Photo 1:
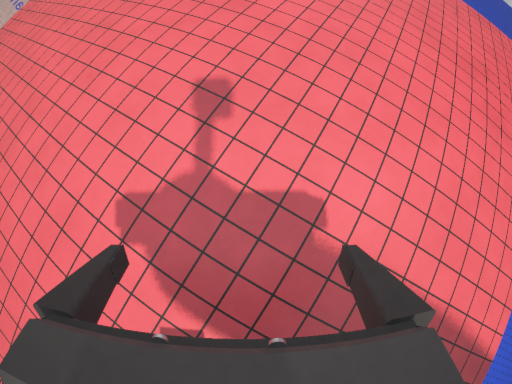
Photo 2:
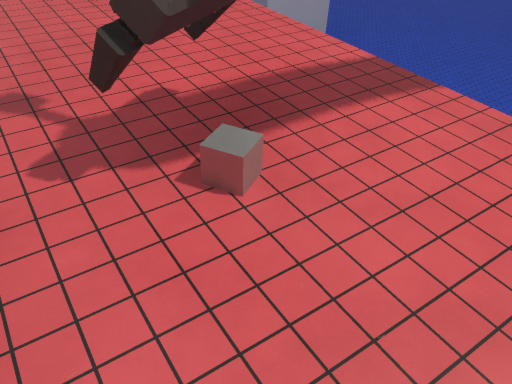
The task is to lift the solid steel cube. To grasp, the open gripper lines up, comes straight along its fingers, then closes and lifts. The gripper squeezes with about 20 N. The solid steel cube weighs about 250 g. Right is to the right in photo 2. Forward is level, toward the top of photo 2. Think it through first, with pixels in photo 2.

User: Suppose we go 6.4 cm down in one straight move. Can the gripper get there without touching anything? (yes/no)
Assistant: Path of the gripper's tip: (150, 55) to (160, 130)
Height above the table: 6.1 cm to -0.3 cm
After 5.8 cm, a finger hits the table at (123, 161).
Answer: no
